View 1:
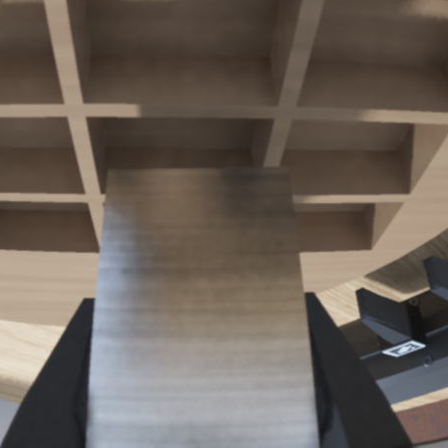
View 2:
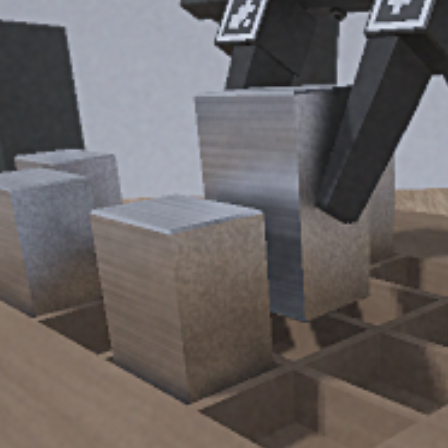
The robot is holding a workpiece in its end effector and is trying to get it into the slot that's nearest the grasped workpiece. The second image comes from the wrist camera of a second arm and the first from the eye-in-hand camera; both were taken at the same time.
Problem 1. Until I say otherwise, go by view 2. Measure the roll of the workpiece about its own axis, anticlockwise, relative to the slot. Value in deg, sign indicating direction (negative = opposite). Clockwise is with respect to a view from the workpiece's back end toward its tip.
3

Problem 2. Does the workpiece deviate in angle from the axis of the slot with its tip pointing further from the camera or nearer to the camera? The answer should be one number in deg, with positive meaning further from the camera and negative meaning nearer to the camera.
-1

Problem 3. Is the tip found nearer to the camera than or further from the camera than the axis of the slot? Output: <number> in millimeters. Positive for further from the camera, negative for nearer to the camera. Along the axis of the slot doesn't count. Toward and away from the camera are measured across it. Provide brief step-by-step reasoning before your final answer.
View 2: tip at (291, 298), slot at (285, 326)
View 1: tip at (198, 200), slot at (179, 160)
Let g be the gap along the axis, d the offset away from view 2's camera, and s the offset to the right in view 2
s ≈ 2.0 mm
In view 2 it looks 7.7 mm out along the axis: 0.93 g + 0.36 d = 7.7
In view 1 it looks 4.1 mm across the axis (right is positive): -0.74 d + 0.67 s = 4.1
Solving: g = 9.7 mm, d = -3.7 mm
Answer: -3.7
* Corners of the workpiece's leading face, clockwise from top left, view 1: (113, 168), (283, 166), (270, 226), (128, 228)
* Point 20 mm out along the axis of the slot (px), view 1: (179, 241)
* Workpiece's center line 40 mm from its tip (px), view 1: (201, 391)
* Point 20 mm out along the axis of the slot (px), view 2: (281, 258)
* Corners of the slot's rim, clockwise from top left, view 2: (204, 324), (278, 299), (369, 329), (293, 360)
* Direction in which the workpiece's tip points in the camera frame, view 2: [0.05, 0.92, 0.39]
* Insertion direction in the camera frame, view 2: [0.04, 0.91, 0.40]
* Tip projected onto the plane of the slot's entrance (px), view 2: (292, 331)
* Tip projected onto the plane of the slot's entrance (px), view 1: (197, 163)
